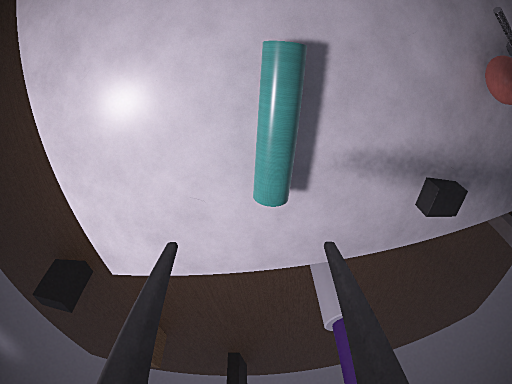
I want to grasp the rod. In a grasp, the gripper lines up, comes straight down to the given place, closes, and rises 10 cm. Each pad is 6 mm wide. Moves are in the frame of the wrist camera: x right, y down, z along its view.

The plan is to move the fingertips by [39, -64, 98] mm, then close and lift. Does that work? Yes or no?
Yes

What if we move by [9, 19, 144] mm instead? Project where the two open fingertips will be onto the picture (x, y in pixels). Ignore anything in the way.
[226, 233] and [295, 232]

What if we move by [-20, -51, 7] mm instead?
[151, 156] and [288, 154]
